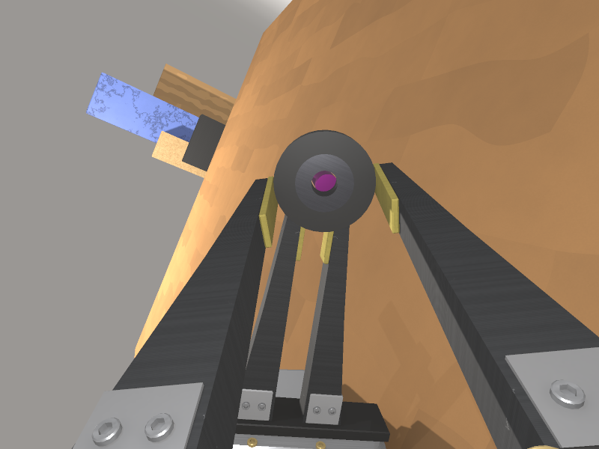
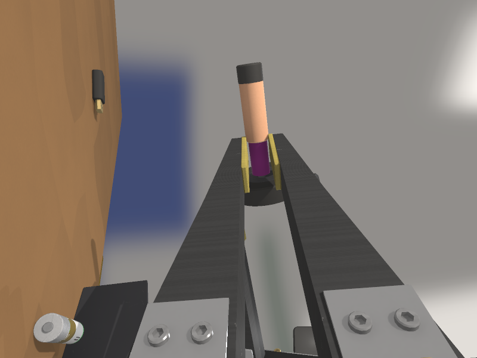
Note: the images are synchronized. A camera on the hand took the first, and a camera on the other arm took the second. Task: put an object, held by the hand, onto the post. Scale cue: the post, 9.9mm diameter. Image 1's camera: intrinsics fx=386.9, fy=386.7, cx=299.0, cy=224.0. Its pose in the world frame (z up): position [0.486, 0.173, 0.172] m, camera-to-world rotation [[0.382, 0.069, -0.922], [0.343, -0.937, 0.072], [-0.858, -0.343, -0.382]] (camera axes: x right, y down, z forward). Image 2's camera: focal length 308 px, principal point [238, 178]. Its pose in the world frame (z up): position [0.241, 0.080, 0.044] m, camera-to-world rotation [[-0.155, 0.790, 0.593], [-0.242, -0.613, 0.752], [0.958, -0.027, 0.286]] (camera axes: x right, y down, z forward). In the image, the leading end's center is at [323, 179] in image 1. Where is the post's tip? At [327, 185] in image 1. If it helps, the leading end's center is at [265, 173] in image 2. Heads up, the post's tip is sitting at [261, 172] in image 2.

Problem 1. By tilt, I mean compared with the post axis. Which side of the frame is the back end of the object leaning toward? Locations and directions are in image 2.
Right

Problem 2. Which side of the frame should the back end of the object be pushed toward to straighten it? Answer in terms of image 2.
Left

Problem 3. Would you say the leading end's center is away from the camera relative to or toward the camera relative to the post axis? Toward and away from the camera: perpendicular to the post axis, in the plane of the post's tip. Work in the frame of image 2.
Away

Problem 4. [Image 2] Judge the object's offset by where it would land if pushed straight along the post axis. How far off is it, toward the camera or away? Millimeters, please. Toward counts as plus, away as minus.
-3 mm

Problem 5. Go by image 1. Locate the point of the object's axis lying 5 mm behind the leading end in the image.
[324, 181]

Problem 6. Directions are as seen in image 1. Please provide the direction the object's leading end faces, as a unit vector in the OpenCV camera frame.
[0.03, -0.30, 0.95]

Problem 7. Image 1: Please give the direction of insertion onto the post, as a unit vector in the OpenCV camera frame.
[-0.07, -0.29, 0.95]

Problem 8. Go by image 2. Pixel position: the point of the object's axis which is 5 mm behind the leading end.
[267, 182]

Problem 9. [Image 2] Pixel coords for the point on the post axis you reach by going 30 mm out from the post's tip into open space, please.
[266, 220]

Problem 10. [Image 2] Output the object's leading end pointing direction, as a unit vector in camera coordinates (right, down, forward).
[-0.22, -0.91, -0.34]

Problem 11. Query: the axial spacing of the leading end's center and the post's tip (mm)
2 mm

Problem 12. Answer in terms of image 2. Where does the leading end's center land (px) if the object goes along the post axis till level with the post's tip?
[265, 170]

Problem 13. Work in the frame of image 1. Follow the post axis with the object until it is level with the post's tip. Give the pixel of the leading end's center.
[323, 178]
